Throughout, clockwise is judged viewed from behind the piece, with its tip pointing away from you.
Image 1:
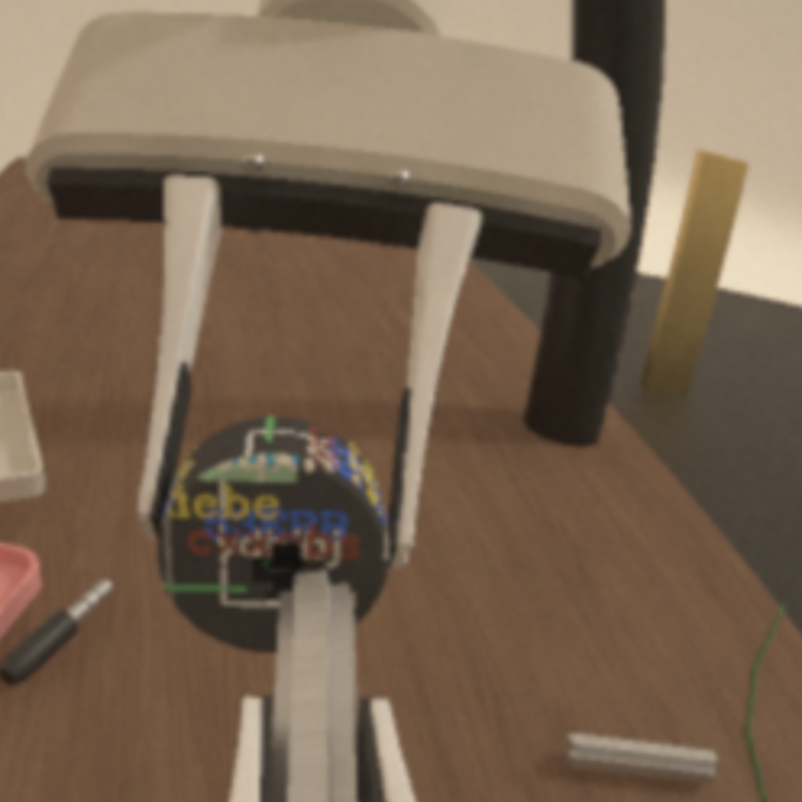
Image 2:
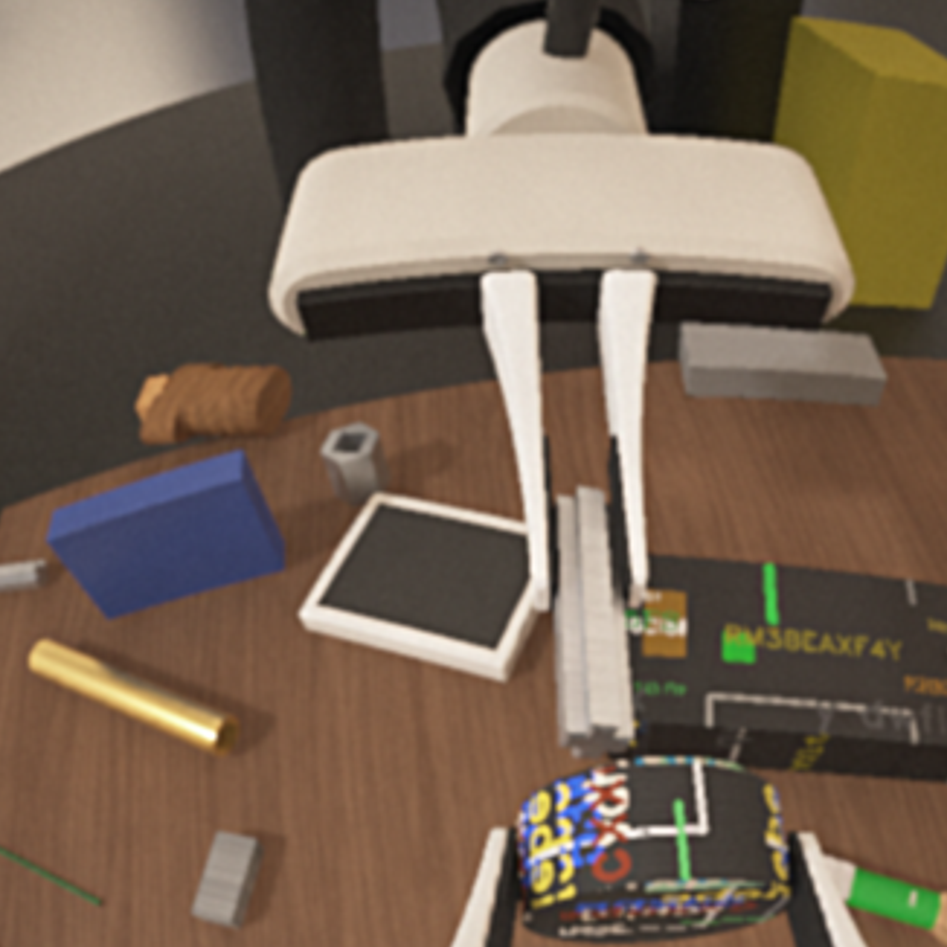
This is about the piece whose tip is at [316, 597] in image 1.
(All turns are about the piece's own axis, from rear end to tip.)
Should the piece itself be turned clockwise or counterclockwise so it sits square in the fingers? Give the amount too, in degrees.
13 degrees clockwise
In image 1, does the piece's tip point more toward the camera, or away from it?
away
